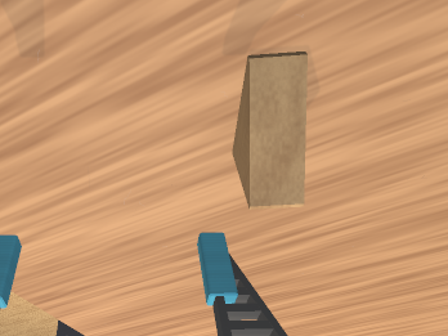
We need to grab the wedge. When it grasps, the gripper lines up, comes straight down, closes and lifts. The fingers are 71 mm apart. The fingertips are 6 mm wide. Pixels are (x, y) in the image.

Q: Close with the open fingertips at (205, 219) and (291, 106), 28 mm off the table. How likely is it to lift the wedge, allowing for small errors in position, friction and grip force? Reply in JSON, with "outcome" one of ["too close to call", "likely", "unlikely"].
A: {"outcome": "unlikely"}
